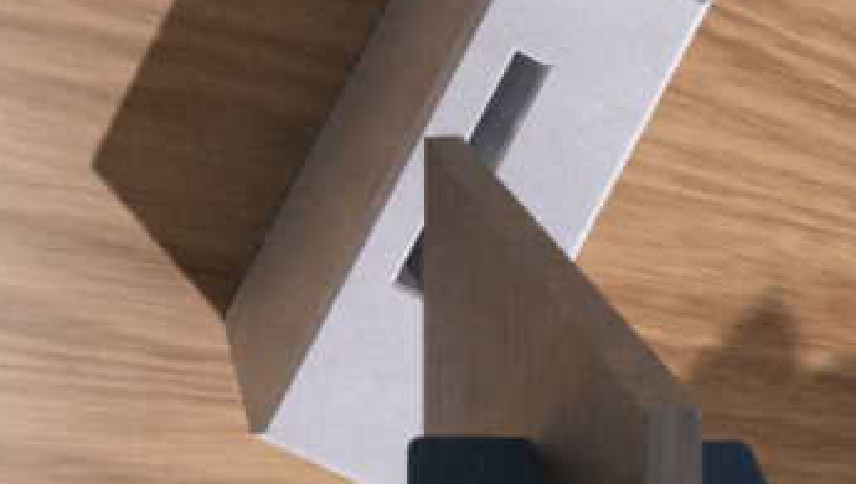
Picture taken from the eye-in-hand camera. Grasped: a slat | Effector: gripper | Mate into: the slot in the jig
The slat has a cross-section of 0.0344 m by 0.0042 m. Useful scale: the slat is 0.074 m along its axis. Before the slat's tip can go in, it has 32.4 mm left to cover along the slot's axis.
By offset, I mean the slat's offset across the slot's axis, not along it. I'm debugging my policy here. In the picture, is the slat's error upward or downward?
Downward
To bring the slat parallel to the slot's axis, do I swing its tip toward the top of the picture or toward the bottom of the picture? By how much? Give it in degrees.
0°
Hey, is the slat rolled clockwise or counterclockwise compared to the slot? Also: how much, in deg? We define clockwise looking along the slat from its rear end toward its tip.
Counterclockwise, 28°
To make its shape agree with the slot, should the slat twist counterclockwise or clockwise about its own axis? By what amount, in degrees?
Clockwise, 28°
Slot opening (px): [470, 174]
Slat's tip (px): [441, 283]
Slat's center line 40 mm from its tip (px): [537, 436]
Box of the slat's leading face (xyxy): [422, 134, 460, 430]
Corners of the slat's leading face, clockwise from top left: [423, 135], [460, 134], [458, 428], [422, 430]
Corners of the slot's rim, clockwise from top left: [516, 51], [546, 66], [425, 296], [394, 282]
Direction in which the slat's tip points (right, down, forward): [-0.10, -0.11, 0.99]
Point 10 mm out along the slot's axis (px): [489, 196]
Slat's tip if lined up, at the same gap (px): [537, 254]
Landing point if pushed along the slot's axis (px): [388, 199]
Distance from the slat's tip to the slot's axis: 11 mm
